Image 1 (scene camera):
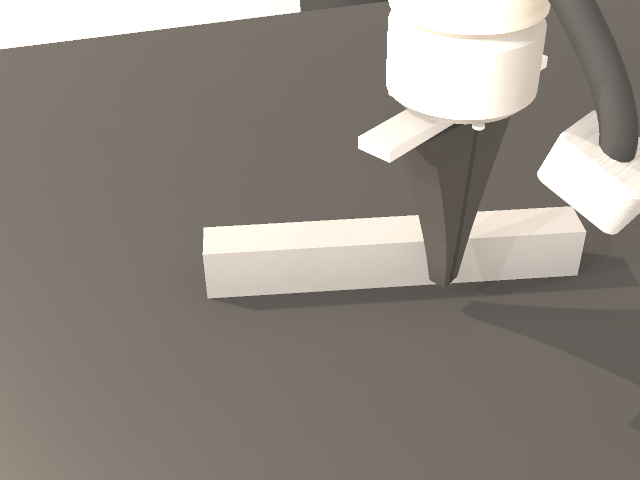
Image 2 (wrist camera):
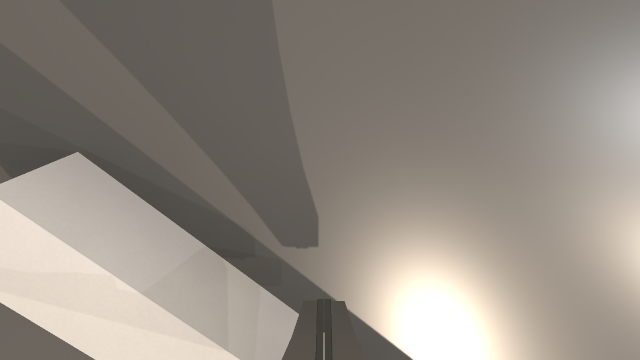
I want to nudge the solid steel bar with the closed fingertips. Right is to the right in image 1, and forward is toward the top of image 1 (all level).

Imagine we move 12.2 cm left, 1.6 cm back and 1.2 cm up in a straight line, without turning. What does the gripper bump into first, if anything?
Nothing
